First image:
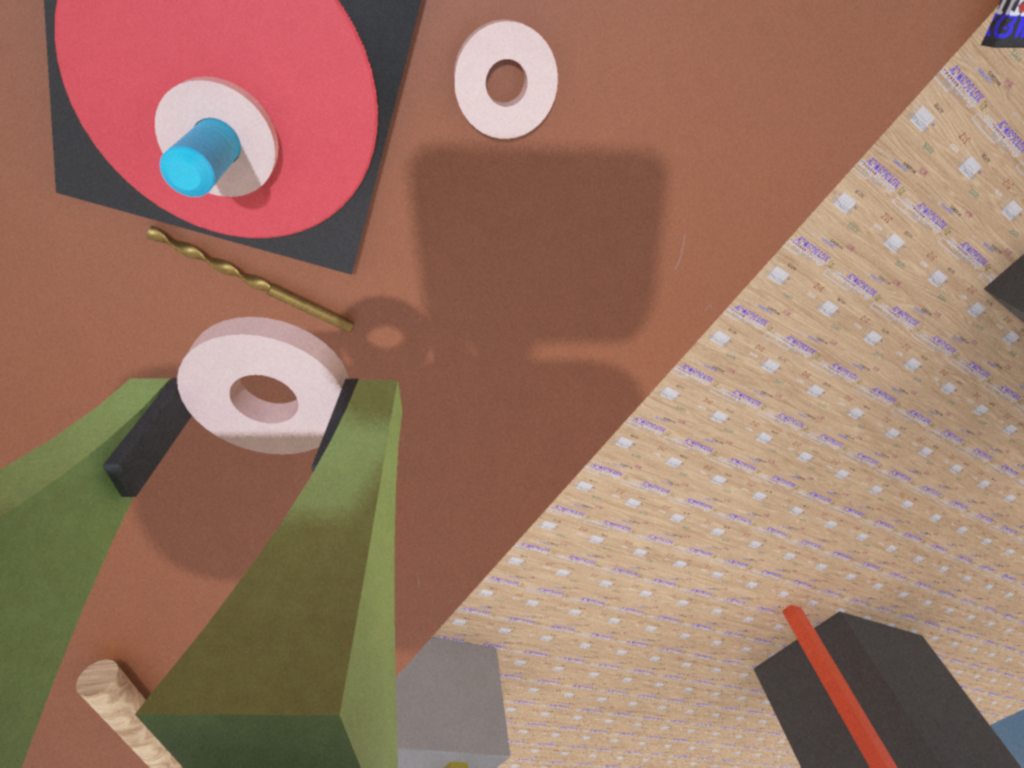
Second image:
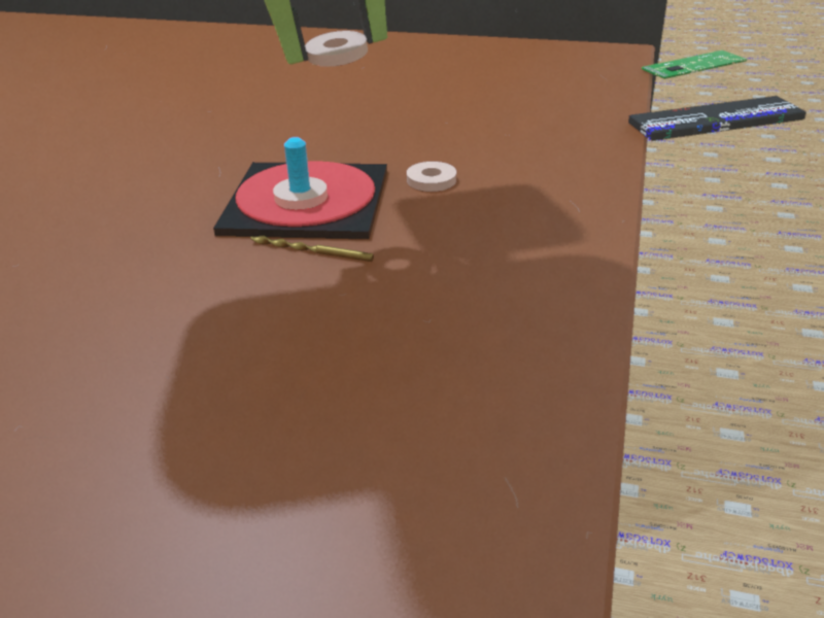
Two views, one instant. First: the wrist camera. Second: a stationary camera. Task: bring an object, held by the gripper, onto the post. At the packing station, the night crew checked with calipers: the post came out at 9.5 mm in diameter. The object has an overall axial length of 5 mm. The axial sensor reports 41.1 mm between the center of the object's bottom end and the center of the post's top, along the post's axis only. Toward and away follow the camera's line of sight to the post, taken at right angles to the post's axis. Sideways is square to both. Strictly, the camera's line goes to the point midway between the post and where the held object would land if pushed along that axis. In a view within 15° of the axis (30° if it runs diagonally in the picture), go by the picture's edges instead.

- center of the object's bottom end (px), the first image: (272,380)
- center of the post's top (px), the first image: (184,175)
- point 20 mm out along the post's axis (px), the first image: (146,214)
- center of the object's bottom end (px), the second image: (337,54)
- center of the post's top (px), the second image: (294,139)
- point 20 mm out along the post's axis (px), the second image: (289,95)
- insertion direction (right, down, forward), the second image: [0.03, 0.82, 0.57]
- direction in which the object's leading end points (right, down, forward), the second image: [0.11, 0.77, 0.63]
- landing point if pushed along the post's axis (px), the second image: (345,151)
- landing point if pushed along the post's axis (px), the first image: (307,265)
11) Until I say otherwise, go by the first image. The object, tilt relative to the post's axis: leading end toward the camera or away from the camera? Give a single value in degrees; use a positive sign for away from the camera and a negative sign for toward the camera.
-6
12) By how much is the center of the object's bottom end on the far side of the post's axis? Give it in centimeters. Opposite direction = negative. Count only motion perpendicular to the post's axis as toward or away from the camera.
0.35
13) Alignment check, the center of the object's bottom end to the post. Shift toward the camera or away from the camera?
toward
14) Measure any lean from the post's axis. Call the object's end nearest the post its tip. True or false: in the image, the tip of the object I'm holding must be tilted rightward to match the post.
False
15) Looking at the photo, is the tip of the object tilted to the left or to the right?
To the right.
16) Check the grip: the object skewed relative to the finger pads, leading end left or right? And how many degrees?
left, 2°
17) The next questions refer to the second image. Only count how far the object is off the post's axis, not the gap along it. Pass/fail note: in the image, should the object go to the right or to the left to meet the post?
To the left
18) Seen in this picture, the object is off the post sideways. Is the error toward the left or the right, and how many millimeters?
Toward the right, 21.2 mm
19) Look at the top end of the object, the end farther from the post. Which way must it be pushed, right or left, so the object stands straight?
Right
